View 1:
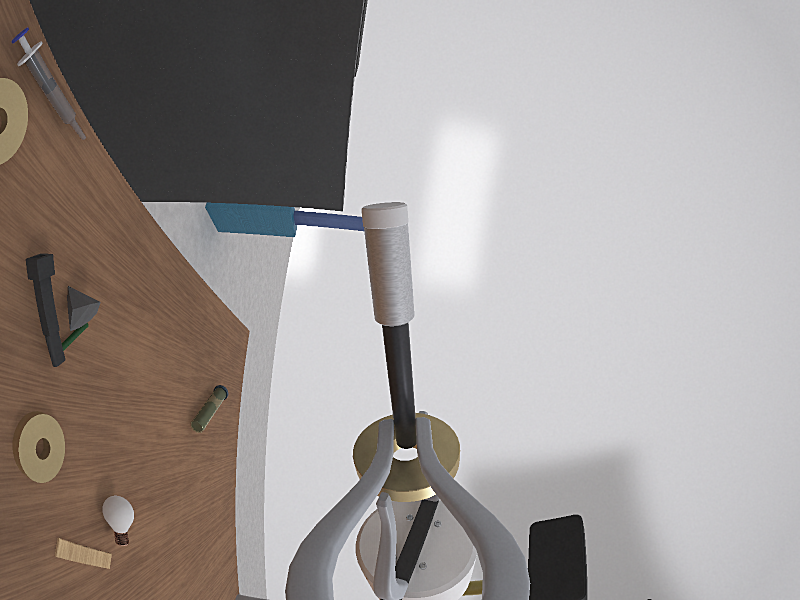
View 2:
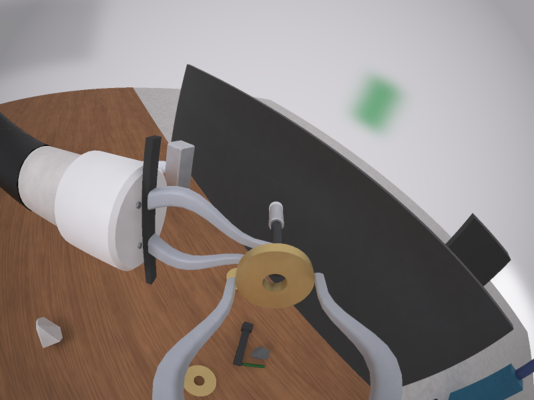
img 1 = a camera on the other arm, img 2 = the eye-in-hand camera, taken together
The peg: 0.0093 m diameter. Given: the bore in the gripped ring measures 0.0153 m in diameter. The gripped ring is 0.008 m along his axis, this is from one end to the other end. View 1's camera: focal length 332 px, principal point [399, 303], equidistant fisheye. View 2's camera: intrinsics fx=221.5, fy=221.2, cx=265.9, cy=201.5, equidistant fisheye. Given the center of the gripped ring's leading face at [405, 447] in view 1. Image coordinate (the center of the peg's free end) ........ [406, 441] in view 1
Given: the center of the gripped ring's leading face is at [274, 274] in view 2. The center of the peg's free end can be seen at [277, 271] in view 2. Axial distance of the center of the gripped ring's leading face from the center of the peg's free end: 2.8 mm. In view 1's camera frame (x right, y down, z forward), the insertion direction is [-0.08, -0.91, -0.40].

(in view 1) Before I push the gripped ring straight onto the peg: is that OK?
Yes. It's lined up and straight, so push it straight on.
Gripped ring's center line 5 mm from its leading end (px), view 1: [406, 454]
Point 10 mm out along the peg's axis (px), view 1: [408, 455]
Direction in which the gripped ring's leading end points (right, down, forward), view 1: [-0.09, -0.91, -0.40]
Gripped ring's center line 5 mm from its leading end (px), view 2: [274, 279]
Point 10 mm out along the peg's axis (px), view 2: [277, 281]
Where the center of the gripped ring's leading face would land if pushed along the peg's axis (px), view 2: [274, 271]
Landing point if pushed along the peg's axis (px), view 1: [405, 443]
